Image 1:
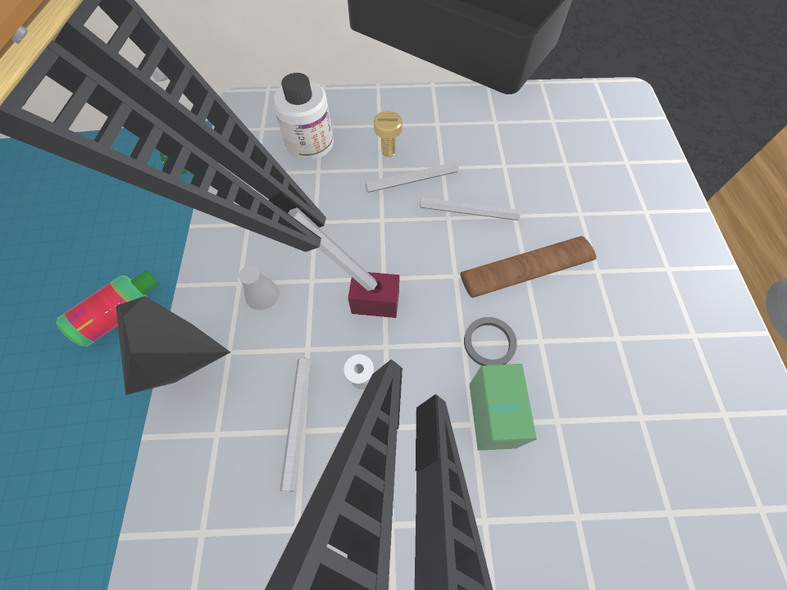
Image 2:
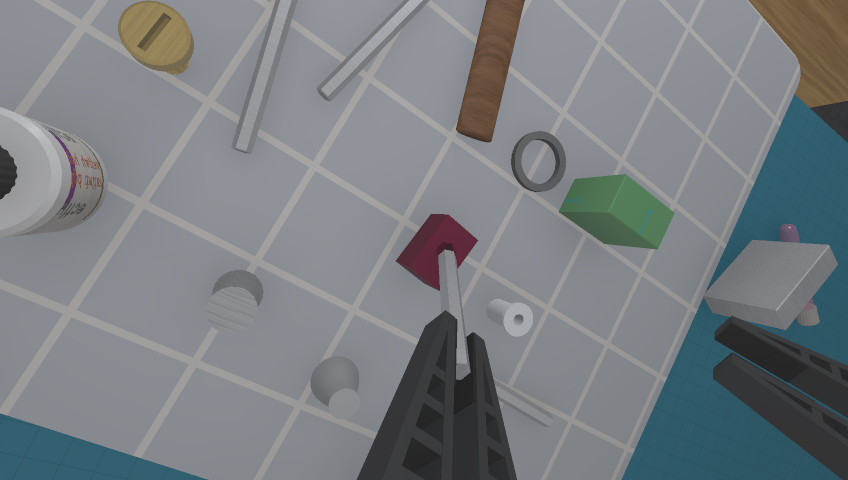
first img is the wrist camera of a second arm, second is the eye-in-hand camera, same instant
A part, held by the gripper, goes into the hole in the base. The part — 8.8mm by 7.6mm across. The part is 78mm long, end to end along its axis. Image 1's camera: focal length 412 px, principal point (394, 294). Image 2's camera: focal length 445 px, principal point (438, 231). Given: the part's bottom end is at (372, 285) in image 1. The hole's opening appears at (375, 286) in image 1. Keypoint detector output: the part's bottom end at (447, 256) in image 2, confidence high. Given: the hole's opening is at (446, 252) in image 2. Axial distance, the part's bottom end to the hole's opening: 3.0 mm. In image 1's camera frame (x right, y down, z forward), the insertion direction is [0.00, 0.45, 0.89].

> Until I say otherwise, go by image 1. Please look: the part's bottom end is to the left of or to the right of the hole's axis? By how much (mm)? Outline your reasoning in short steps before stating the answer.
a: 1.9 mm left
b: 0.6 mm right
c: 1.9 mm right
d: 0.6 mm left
Tip at (372, 285), hole at (375, 286)
Gap along the axis ≈ 3.0 mm
Pushed straight in, it lands at (372, 287)
Its miss has a component of 3.0 px to the left
Scale that way ≈ 1.54 px/mm
Offset = 3.0 / 1.54 = 1.9 mm
So: a
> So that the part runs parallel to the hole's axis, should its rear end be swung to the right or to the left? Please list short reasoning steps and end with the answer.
Tip at (372, 285)
50 mm back along its center line: (325, 243)
If it were straight, that would be at (367, 241)
The difference has a component of 43.1 px to the left
At about 1.84 px/mm, that's 43.1 / 1.84 = 23.4 mm
Its rear end leans asin(23.4 / 50) = 28° that way, so its tip points to the right
So: Right
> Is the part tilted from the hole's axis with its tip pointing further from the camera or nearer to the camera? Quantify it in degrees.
7 degrees nearer
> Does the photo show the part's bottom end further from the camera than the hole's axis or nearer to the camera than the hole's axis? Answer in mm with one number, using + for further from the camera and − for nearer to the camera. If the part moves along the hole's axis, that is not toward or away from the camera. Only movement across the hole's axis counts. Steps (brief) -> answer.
Image 1: tip at (372, 285), hole at (375, 286)
Image 2: tip at (447, 256), hole at (446, 252)
Let g be the gap along the axis, d the offset away from image 1's camera, and s the offset to the right in image 1
s ≈ -1.9 mm
In image 1 it looks 1.1 mm out along the axis: 0.47 g + 0.88 d + 0.01 s = 1.1
In image 2 it looks 1.1 mm out along the axis: 0.38 g - 0.9 d + 0.19 s = 1.1
Solving: g = 3.0 mm, d = -0.3 mm
So: -0.3
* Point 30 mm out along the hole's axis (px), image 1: (372, 263)
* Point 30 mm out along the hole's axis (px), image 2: (472, 258)
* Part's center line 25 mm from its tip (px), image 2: (449, 284)
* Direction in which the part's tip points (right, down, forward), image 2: [-0.02, -0.42, 0.91]
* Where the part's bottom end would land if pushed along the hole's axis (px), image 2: (444, 256)
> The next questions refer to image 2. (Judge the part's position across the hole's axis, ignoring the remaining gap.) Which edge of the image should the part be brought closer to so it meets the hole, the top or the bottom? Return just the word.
top
